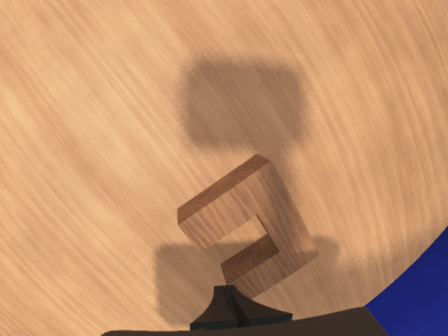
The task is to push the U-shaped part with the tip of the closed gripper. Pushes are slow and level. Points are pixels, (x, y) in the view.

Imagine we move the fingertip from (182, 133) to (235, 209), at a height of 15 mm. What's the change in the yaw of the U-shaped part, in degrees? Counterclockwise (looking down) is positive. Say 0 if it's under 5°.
0
